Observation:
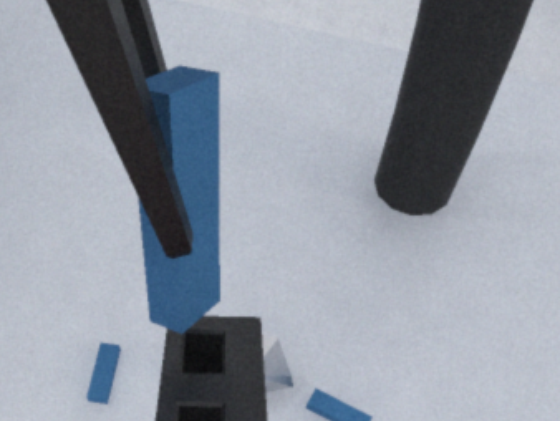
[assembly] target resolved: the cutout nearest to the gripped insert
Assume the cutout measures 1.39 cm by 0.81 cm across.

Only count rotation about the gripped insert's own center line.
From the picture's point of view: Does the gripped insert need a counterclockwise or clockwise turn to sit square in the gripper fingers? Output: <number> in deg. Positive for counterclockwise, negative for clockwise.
32
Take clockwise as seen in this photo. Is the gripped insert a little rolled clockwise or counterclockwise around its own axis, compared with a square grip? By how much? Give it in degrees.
32° clockwise
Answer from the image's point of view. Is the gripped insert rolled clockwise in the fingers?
Yes
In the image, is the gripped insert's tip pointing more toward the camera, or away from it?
Away
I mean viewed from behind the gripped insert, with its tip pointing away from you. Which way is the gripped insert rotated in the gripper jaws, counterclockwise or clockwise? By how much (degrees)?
32° clockwise
